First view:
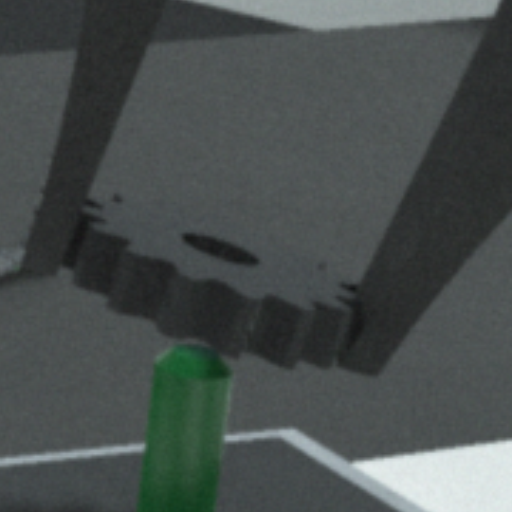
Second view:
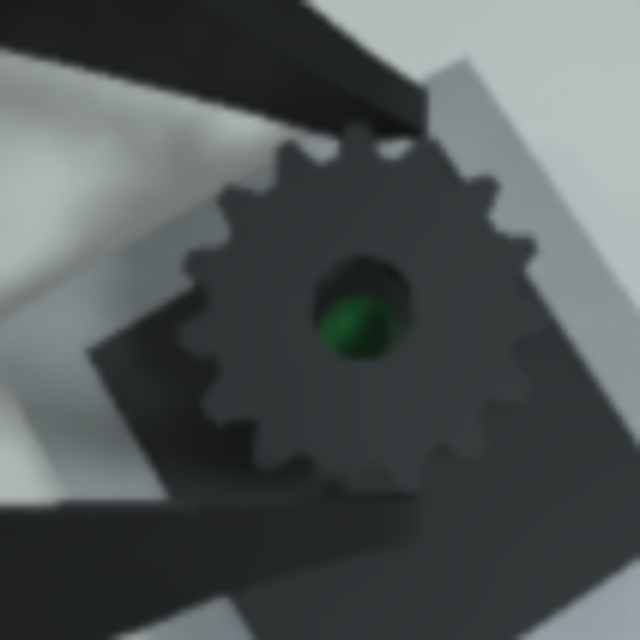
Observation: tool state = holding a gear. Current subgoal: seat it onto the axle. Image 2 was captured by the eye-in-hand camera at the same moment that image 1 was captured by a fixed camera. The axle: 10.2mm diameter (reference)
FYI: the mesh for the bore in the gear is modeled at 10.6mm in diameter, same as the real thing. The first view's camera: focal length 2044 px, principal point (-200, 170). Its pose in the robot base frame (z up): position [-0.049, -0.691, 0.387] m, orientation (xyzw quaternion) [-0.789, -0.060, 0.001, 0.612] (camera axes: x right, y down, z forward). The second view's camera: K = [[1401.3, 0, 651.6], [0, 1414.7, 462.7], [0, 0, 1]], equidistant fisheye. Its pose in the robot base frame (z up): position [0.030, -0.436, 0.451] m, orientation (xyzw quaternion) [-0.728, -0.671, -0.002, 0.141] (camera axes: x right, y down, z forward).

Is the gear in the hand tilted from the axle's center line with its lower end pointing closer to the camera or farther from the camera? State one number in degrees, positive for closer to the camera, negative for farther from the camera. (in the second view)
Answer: -12
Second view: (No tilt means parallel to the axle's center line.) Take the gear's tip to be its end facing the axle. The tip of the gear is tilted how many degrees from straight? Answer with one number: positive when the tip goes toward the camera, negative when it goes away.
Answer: -12°
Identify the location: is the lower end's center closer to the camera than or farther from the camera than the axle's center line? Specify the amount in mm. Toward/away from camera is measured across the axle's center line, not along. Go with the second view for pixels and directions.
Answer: 0.1 mm farther
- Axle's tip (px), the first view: (195, 351)
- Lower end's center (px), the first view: (200, 305)
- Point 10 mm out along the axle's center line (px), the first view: (204, 278)
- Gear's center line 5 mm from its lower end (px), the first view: (213, 270)
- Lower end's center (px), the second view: (362, 316)
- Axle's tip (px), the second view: (362, 334)
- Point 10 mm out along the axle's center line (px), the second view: (362, 306)
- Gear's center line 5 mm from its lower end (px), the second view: (362, 311)
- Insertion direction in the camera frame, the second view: [-0.19, 0.20, 0.96]
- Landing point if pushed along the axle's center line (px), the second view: (362, 333)
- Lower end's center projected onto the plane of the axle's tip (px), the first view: (194, 351)
